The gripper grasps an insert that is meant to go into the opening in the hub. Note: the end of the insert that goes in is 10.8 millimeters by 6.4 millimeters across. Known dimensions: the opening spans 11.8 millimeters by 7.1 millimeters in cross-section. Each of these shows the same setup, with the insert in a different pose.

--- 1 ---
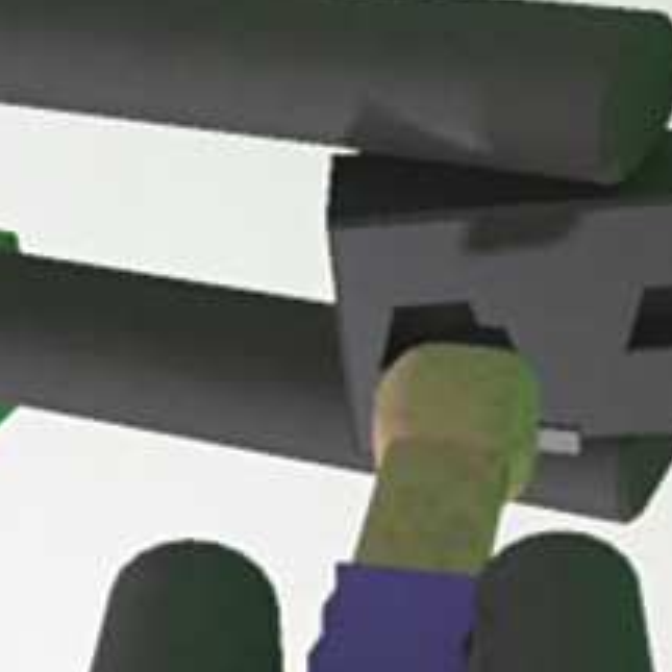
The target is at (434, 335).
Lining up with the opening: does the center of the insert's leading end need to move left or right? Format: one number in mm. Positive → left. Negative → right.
4.4
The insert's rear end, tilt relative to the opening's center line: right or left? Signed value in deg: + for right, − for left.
-11
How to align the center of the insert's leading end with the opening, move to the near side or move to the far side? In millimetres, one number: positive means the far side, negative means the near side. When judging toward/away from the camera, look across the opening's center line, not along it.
3.9
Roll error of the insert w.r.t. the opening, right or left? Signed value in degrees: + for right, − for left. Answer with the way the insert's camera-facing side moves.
4

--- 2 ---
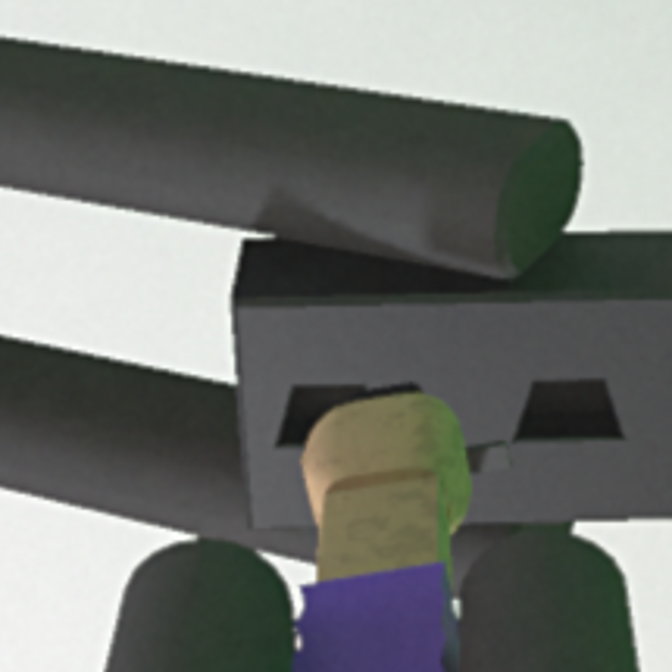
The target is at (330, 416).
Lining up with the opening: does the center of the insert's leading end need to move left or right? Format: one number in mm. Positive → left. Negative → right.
6.2
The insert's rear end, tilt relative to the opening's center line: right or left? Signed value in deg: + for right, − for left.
0
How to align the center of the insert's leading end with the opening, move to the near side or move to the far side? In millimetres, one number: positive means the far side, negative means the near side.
7.9
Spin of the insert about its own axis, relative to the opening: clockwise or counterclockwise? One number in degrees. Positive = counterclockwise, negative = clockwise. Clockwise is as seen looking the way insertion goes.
9
